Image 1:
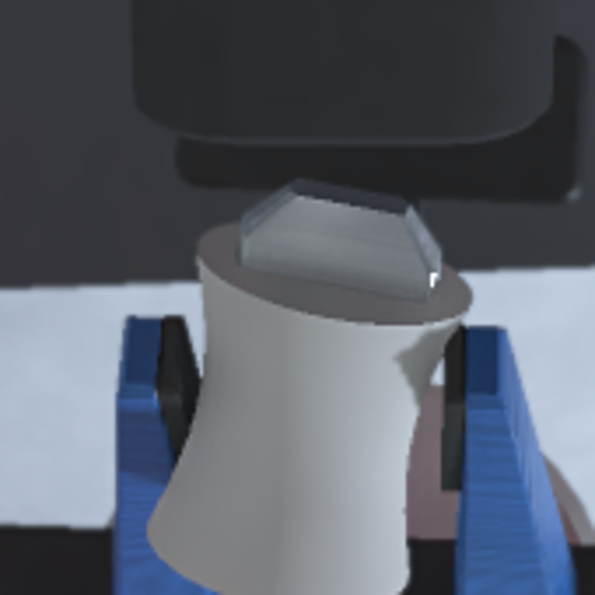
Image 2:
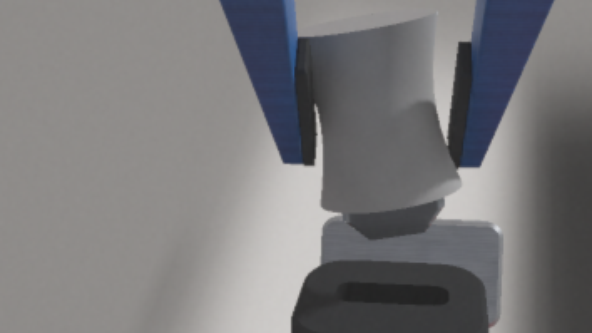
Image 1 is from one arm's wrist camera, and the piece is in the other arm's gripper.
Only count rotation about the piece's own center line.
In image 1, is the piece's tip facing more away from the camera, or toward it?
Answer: Toward
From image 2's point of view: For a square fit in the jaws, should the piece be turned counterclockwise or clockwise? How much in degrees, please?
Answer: 0°
